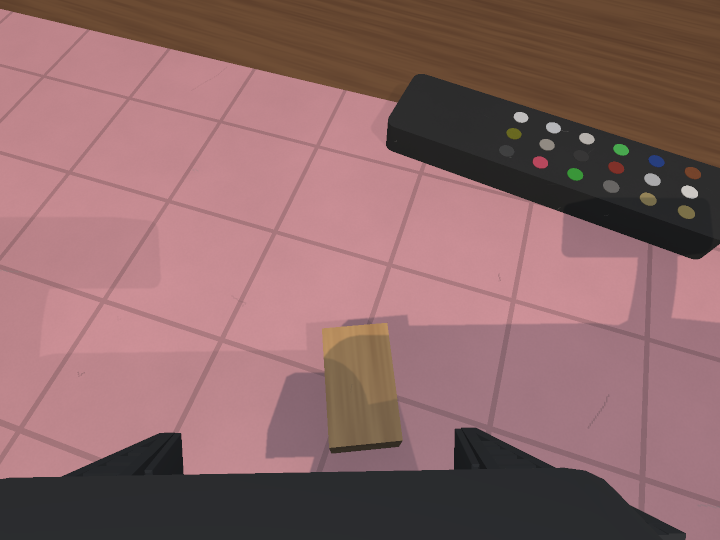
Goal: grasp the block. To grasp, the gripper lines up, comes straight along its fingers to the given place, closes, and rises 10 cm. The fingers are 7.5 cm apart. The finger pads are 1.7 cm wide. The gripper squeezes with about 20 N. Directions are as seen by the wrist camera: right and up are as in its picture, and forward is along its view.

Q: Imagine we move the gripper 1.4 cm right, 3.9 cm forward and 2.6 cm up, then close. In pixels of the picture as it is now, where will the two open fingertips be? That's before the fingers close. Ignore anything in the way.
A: (263, 346) and (471, 343)

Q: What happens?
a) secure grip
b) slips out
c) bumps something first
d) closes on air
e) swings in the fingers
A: a

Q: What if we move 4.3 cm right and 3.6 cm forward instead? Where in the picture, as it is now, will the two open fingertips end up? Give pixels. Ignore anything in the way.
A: (342, 419) and (552, 415)

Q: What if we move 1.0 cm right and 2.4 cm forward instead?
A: (242, 430) and (468, 426)
